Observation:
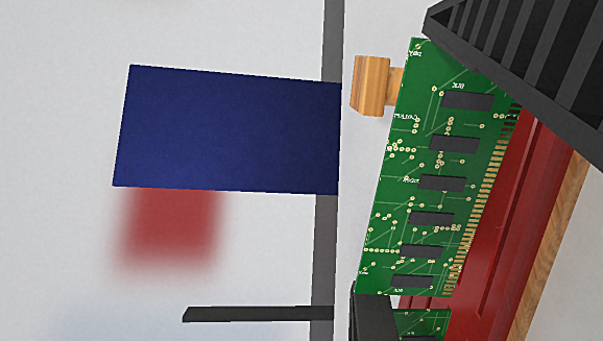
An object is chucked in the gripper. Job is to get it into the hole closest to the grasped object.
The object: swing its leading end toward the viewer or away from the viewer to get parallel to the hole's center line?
away
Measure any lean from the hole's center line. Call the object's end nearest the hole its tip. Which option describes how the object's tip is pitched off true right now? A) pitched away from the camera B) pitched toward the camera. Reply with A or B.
B
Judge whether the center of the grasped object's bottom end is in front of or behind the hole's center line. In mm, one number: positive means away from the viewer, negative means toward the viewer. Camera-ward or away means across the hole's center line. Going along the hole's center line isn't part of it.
-1.0
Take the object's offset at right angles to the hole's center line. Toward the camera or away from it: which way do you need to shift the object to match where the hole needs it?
Away
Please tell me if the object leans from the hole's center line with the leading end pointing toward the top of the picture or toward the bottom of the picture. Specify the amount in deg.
2° down
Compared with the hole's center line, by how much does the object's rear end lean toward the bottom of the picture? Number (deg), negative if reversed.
-2
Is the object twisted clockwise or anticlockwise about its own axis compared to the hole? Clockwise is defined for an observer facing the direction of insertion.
clockwise
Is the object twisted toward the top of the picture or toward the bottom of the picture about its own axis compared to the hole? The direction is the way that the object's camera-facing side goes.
down
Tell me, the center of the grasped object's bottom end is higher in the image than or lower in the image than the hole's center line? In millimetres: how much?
3.0 mm higher
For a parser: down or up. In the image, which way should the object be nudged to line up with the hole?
down
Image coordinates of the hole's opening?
[512, 203]
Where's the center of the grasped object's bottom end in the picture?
[488, 193]
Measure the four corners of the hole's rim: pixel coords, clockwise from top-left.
[552, 66], [558, 68], [480, 314], [476, 309]
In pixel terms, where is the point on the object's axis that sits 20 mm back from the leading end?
[430, 188]
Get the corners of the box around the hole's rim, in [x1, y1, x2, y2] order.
[476, 66, 558, 314]
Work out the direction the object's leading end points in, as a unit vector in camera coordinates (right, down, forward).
[0.99, 0.09, 0.12]
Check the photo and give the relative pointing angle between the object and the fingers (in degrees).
87
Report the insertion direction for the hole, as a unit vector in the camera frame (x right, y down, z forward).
[0.98, 0.07, 0.16]
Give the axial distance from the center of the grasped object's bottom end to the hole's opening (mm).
9.1
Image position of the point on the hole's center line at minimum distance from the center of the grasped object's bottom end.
[487, 202]
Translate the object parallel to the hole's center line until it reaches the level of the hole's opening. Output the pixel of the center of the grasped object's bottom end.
[514, 194]
